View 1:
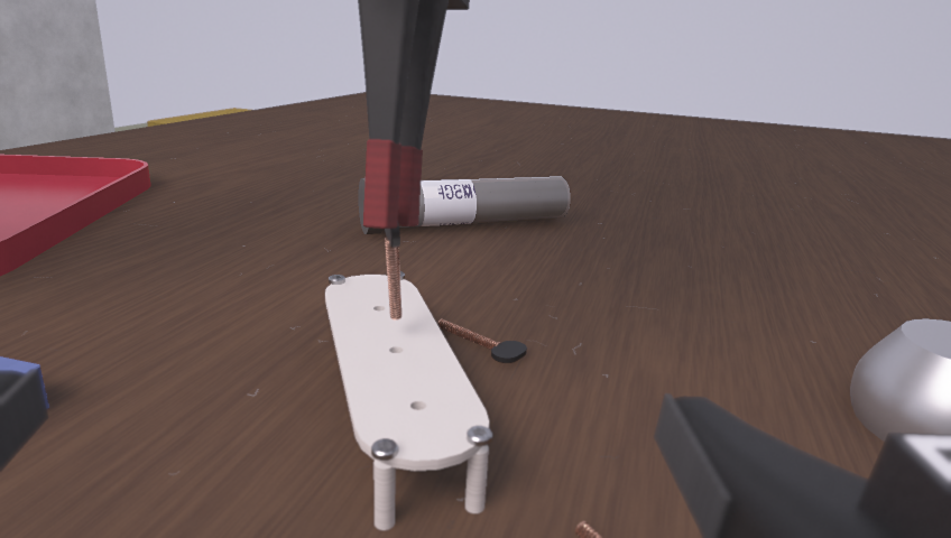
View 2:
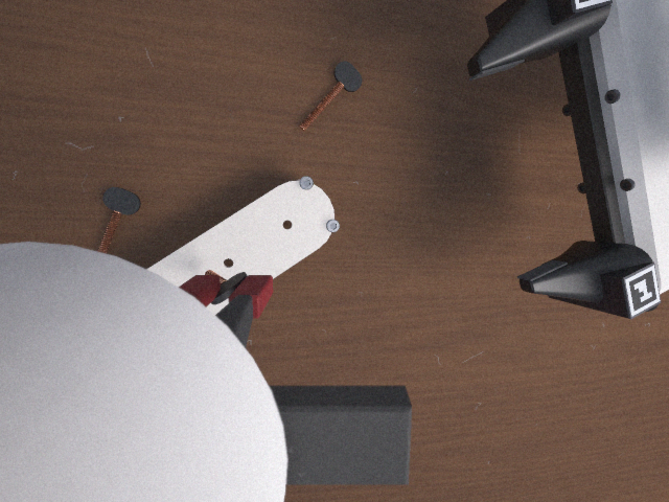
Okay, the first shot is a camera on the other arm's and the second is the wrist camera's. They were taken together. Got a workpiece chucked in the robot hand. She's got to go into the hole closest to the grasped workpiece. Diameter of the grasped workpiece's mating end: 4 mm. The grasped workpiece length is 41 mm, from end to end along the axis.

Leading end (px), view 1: [396, 316]
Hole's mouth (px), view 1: [396, 349]
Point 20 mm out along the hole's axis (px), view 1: [396, 291]
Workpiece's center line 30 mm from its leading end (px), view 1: [391, 239]
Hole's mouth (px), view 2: [228, 263]
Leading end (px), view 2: [209, 274]
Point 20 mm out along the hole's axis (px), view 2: [226, 272]
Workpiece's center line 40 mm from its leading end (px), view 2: [232, 290]
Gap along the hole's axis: 8 mm
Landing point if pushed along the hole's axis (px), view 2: [210, 270]
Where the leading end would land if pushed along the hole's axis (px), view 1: [396, 337]
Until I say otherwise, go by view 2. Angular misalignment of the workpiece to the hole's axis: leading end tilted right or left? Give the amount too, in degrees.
Left, 15.7 deg
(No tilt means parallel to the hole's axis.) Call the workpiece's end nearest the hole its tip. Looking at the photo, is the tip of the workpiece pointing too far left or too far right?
It's pointing too far left.
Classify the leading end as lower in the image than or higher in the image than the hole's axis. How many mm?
Lower, 3 mm
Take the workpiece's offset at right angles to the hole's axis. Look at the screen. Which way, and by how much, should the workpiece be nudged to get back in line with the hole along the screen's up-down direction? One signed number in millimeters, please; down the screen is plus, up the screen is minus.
-3 mm
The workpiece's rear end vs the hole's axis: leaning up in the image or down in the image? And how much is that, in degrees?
Up, 3.0 deg
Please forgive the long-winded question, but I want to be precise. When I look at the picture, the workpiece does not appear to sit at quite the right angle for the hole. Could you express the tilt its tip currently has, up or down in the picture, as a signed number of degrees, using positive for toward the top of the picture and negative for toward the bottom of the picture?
-3.0°
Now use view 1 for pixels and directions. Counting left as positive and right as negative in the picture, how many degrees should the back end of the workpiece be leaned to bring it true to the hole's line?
-2.8°
